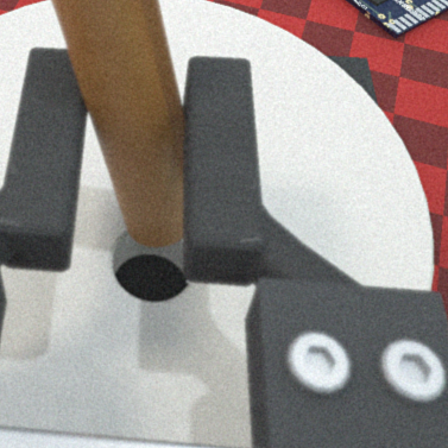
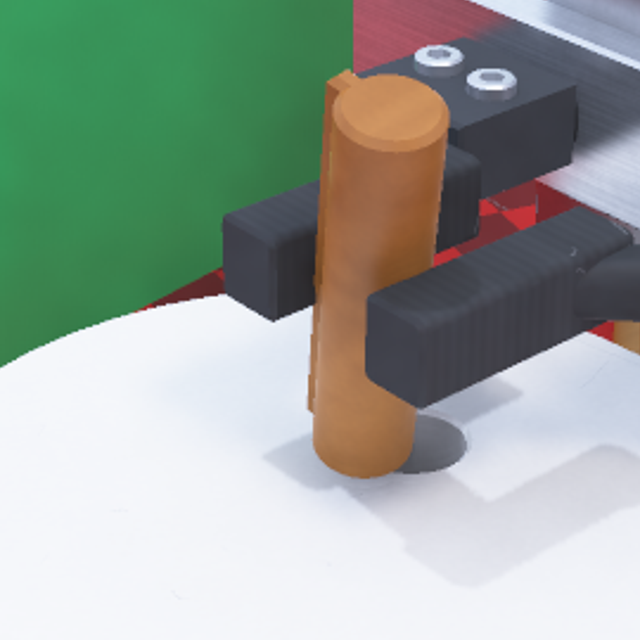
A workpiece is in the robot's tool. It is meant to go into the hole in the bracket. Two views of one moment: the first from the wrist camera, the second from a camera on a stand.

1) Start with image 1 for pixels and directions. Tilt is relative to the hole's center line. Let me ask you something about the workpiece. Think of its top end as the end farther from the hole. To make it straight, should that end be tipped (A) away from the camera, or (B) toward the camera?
B
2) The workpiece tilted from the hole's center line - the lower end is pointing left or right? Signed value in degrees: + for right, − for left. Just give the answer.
15
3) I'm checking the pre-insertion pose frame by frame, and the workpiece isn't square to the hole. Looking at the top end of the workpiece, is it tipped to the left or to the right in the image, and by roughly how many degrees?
To the left, about 15°
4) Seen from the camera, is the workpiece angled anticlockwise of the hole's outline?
Yes
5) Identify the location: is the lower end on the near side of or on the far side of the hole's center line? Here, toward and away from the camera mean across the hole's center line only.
Far side
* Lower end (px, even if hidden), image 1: (161, 222)
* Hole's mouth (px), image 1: (152, 262)
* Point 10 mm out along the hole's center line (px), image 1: (156, 224)
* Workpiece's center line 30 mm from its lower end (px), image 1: (113, 55)
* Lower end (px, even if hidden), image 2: (362, 444)
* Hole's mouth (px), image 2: (410, 439)
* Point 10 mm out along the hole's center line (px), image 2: (412, 352)
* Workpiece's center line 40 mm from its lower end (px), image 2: (389, 134)
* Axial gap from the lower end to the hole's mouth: 1 mm
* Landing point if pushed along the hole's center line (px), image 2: (362, 455)
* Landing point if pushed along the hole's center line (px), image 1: (160, 227)
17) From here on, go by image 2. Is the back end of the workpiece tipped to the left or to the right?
right
